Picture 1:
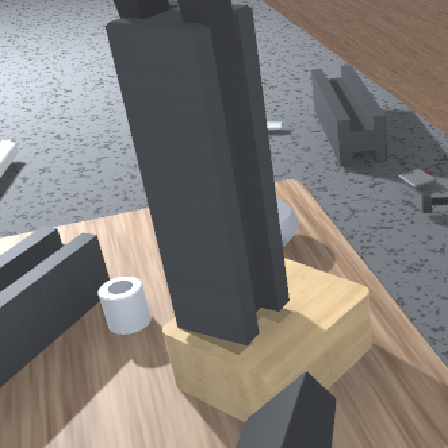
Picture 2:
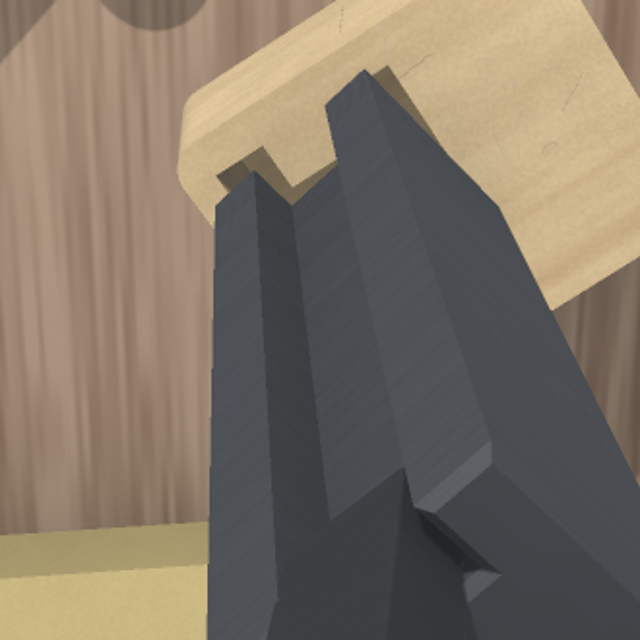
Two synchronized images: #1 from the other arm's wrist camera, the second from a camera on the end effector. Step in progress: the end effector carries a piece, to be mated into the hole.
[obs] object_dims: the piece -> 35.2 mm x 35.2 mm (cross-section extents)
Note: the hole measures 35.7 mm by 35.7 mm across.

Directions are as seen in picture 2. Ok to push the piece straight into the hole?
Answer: No. Twist the piece 10° clockwise, as seen from its back end. Then push it straight in.
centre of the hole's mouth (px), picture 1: (236, 319)
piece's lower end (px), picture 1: (235, 315)
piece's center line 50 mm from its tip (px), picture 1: (217, 215)
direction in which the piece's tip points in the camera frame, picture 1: [0.03, 0.83, 0.56]
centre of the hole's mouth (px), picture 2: (357, 200)
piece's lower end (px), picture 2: (358, 203)
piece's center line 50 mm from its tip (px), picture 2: (388, 325)
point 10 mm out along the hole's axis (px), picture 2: (362, 220)
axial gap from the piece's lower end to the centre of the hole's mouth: 2.1 mm
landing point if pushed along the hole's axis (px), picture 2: (357, 199)
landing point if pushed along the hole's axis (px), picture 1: (236, 319)
